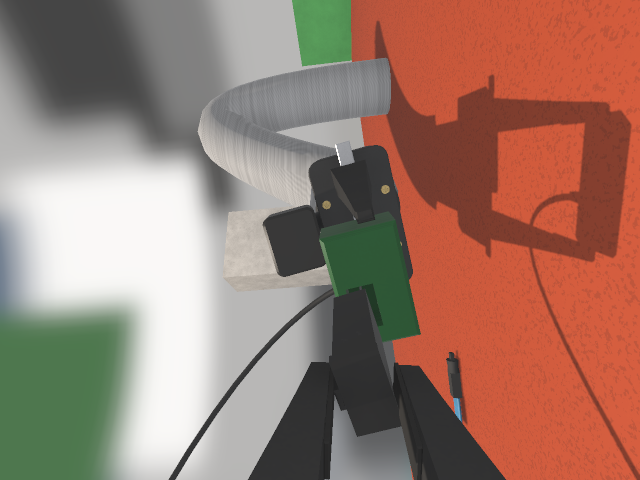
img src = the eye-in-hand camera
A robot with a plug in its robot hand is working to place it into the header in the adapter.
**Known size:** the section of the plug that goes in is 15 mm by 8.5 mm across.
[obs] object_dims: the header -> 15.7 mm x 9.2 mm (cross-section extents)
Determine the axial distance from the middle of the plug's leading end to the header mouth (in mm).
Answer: 21
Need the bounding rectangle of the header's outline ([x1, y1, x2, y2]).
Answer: [345, 283, 383, 331]
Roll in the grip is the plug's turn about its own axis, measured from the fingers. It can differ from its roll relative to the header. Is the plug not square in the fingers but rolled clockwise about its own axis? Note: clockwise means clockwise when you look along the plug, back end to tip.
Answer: No
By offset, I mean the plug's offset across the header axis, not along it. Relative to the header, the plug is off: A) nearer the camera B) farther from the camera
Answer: A
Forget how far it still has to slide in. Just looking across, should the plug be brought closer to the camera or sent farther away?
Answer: farther away
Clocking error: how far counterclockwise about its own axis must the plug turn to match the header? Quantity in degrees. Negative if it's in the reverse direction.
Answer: -4
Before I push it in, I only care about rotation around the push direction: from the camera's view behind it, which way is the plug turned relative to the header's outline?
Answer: Counterclockwise
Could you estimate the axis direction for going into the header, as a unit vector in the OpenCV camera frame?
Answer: [0.05, -0.26, 0.96]
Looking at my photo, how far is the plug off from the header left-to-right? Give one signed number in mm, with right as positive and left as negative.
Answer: -2 mm
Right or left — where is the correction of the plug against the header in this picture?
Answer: Right
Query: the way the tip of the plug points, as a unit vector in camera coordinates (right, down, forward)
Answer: [0.05, -0.24, 0.97]
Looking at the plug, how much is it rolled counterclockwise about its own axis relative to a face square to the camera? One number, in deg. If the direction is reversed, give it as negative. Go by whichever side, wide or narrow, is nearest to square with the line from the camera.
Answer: +11
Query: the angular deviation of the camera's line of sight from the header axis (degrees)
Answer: 27
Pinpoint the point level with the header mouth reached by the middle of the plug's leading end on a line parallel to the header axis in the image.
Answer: [353, 285]
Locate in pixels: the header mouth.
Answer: [364, 307]
